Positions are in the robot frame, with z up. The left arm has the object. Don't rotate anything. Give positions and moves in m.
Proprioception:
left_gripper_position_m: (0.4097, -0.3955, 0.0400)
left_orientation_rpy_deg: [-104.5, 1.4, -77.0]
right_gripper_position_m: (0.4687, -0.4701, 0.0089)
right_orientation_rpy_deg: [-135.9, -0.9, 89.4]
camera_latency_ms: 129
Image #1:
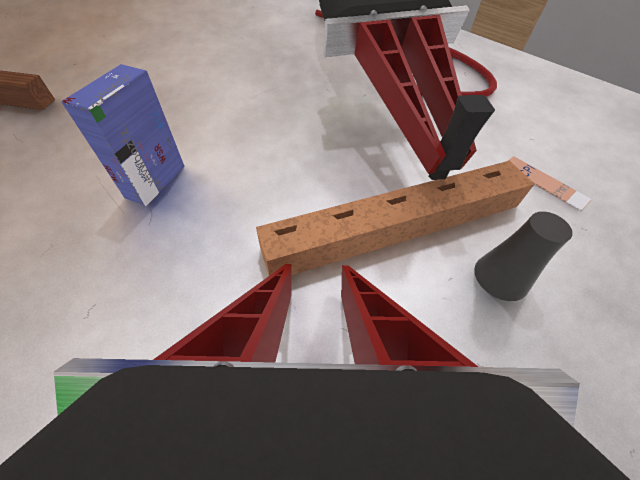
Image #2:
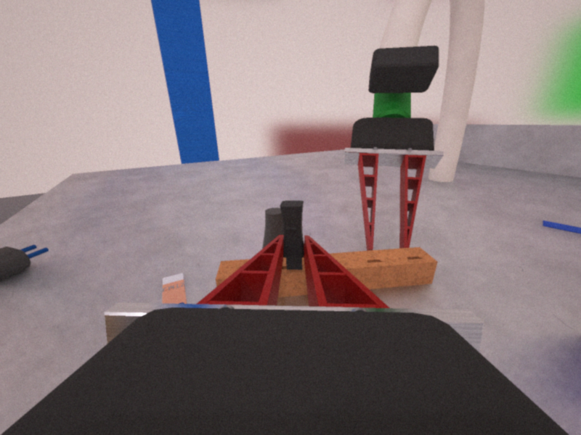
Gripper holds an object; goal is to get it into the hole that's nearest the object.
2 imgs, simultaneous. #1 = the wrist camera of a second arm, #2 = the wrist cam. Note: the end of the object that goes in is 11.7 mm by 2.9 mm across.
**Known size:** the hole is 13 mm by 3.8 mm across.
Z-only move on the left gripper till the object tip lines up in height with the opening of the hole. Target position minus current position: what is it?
(0.0000, 0.0000, -0.0028)
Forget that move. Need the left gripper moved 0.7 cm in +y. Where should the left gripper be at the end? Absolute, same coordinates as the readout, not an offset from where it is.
(0.4097, -0.3885, 0.0400)
